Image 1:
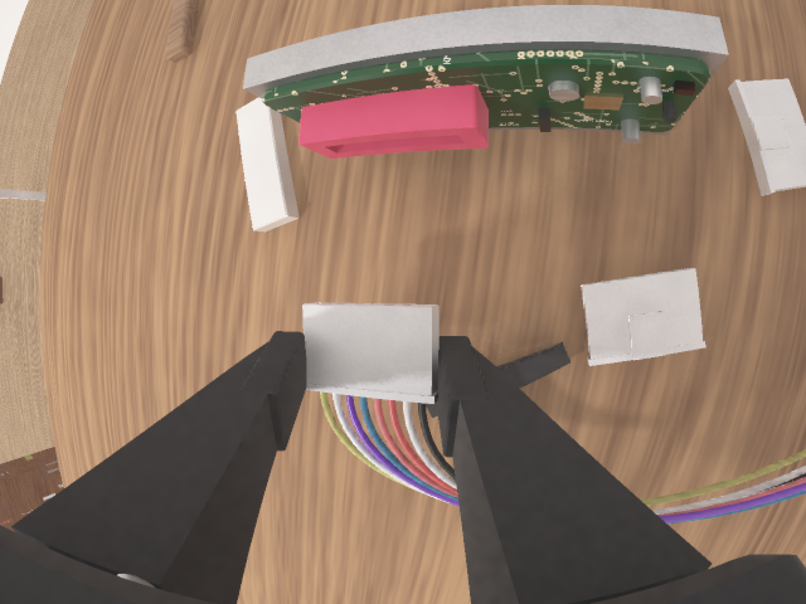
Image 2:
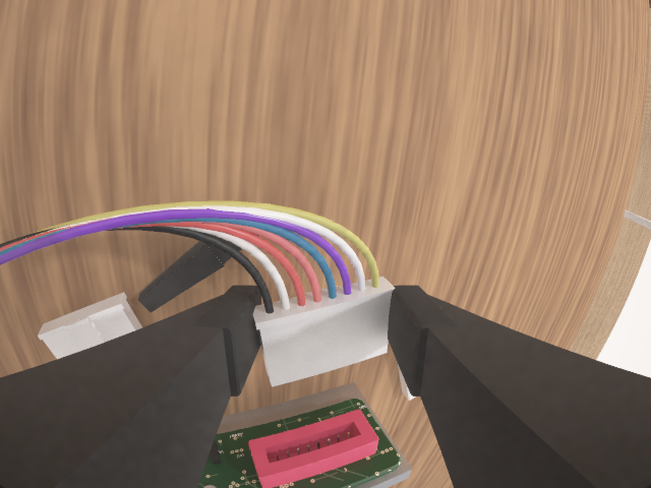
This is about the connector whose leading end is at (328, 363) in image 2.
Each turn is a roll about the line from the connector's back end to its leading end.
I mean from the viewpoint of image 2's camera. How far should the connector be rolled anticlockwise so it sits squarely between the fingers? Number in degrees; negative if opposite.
-20.6
